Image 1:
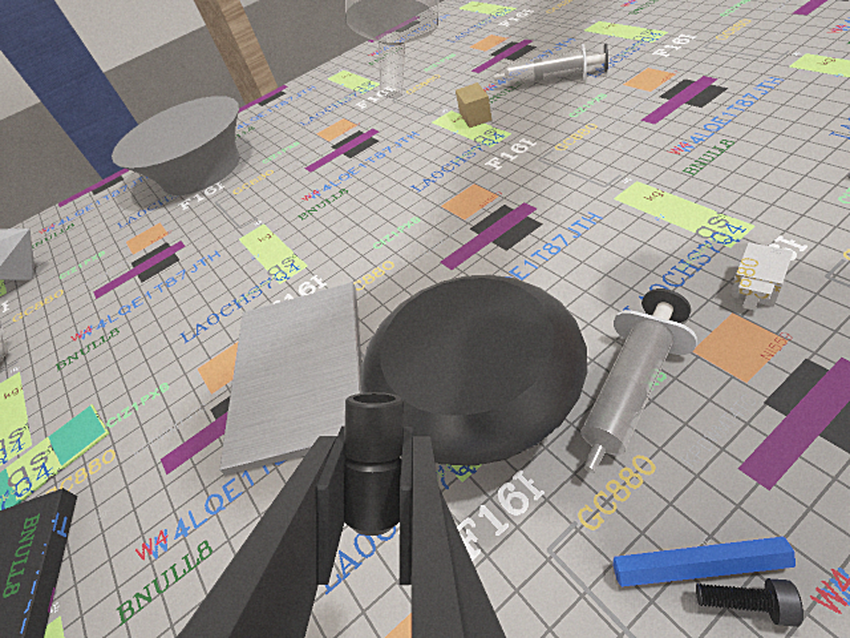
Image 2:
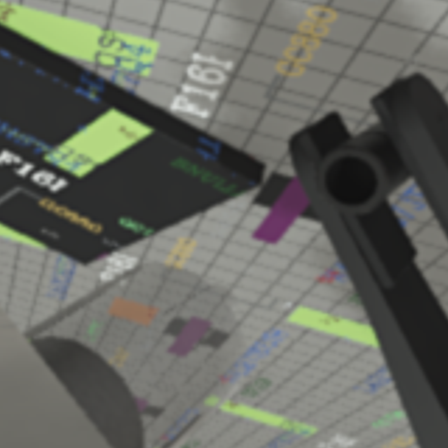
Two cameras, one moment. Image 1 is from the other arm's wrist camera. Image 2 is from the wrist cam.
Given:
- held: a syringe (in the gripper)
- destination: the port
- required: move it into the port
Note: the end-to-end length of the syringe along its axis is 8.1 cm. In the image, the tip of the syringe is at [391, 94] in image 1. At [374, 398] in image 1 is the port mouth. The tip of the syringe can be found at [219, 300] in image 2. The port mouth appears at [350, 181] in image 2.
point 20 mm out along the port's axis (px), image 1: [376, 287]
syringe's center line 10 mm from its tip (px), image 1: [392, 33]
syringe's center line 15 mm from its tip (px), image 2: [154, 350]
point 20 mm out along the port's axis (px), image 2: [303, 215]
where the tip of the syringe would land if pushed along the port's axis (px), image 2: [368, 184]
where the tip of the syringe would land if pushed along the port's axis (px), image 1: [386, 400]
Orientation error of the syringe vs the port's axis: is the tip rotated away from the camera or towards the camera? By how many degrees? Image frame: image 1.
0 deg
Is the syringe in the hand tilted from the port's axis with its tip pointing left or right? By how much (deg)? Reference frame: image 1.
0 deg
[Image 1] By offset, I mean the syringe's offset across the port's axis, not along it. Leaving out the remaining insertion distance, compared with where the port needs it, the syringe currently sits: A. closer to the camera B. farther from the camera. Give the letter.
A
